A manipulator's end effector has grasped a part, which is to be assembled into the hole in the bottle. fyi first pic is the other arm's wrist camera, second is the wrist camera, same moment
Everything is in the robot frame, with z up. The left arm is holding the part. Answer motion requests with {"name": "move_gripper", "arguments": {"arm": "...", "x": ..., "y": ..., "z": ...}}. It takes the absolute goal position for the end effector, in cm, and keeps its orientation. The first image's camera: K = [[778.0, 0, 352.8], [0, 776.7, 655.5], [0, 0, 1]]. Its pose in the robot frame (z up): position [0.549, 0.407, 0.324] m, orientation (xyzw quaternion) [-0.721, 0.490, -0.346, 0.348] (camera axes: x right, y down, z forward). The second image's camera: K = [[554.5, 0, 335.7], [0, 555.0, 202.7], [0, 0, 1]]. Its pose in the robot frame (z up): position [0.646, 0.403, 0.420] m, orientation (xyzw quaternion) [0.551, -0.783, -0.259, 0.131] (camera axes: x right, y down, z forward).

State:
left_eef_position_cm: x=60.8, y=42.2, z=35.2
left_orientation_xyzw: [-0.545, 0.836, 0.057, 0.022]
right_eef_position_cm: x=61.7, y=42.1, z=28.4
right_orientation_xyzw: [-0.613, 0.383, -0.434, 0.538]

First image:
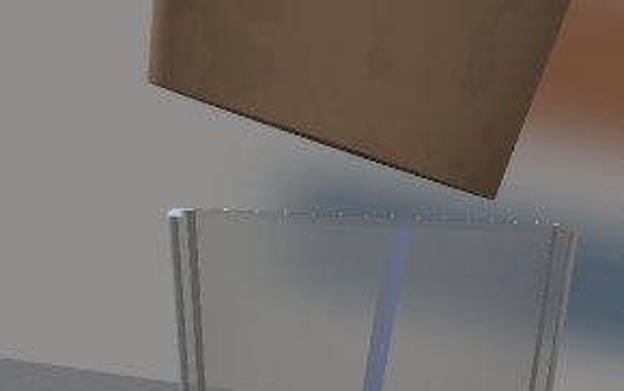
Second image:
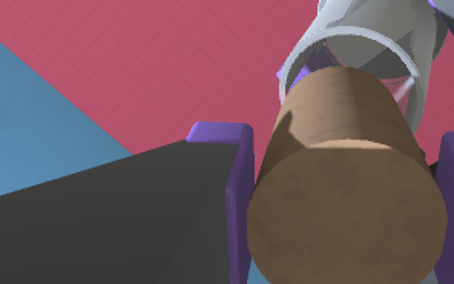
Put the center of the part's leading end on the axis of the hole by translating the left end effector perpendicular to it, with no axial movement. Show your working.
Now at x=60.8, y=42.2, z=35.2
Move by x=0.3, y=-0.2, z=0.0
x: 60.8 + 0.3 = 61.1
y: 42.2 - 0.2 = 42.0
z: 35.2 + 0.0 = 35.2
Final answer: {"name": "move_gripper", "arguments": {"arm": "left", "x": 61.1, "y": 42.0, "z": 35.2}}
